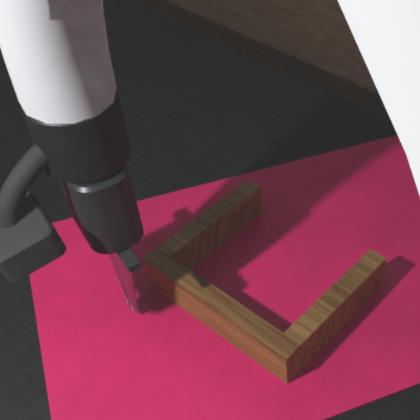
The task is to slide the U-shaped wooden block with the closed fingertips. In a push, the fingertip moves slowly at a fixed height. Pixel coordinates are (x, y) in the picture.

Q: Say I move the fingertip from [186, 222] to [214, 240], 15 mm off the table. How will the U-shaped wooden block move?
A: It slides along with almost no turn.
